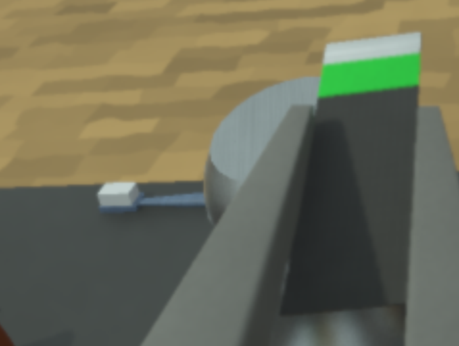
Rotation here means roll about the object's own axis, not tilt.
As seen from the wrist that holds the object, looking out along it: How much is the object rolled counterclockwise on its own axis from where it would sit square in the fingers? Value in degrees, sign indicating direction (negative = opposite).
11.7
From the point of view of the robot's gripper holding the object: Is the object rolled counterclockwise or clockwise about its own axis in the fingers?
counterclockwise
